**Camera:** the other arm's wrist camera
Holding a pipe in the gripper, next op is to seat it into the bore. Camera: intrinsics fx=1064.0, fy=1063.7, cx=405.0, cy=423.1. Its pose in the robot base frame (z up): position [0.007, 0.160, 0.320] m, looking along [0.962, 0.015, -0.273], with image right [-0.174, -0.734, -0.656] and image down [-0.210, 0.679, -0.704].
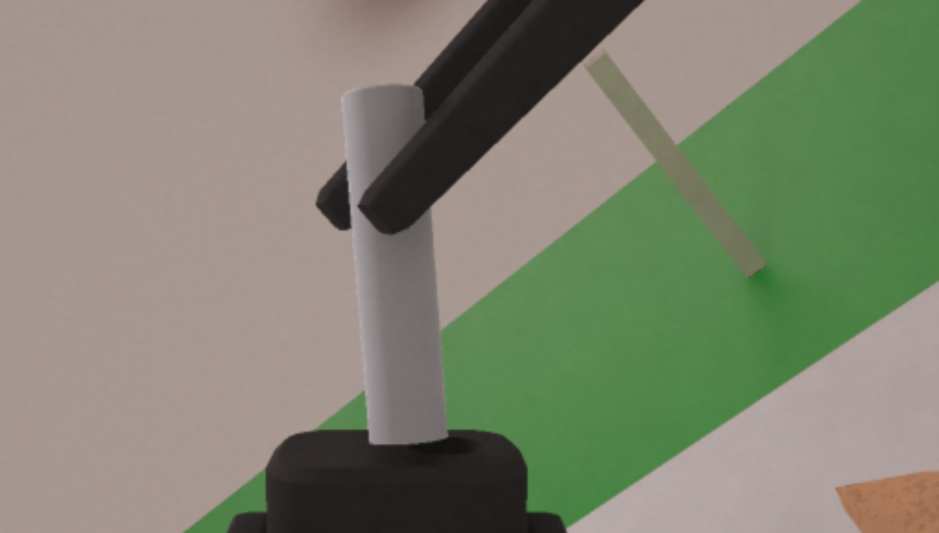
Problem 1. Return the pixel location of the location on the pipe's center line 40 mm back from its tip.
(385, 136)
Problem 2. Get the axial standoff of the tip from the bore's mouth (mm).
2.5 mm
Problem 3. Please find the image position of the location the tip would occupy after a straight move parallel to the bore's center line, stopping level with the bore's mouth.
(408, 457)
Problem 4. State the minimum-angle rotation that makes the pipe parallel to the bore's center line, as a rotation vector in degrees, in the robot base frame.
[3, -5, -5]
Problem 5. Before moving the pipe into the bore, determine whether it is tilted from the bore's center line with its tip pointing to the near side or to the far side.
Near side
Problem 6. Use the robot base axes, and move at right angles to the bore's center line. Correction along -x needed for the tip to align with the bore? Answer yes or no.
No
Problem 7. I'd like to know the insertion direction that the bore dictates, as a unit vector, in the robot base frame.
[0.00, 0.67, -0.75]
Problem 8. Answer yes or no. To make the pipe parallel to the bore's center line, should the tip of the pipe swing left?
Yes
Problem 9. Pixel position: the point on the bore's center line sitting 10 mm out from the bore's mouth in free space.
(446, 375)
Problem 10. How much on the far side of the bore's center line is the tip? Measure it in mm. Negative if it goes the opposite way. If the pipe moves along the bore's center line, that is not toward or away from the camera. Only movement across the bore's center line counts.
-7.0
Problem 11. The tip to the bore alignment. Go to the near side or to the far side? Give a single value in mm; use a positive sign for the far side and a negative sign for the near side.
7.0
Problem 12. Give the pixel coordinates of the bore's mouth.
(445, 445)
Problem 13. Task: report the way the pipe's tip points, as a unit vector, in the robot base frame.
[-0.12, 0.62, -0.78]
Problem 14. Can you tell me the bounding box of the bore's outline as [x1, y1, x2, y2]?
[407, 436, 483, 454]
